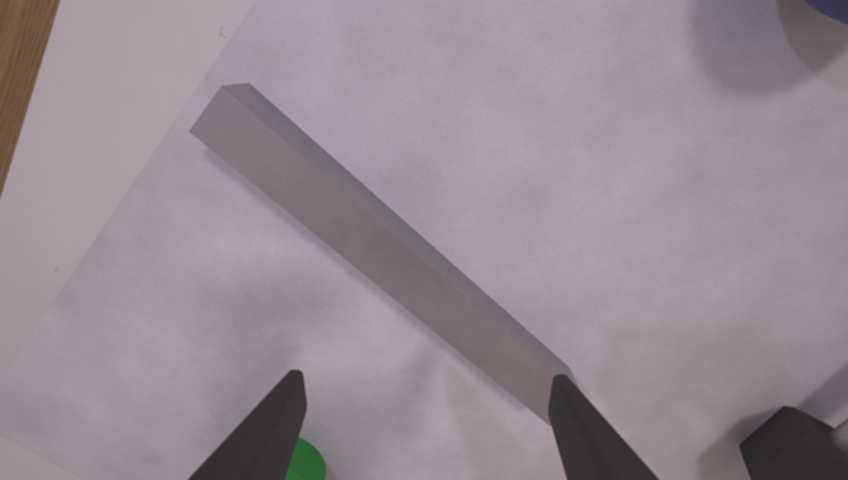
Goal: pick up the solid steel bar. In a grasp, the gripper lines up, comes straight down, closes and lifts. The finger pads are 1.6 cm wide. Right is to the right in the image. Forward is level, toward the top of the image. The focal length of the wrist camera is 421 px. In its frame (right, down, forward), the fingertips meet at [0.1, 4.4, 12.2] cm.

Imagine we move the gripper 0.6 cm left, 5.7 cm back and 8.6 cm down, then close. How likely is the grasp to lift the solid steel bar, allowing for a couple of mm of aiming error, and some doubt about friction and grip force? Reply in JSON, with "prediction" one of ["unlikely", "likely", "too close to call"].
{"prediction": "unlikely"}
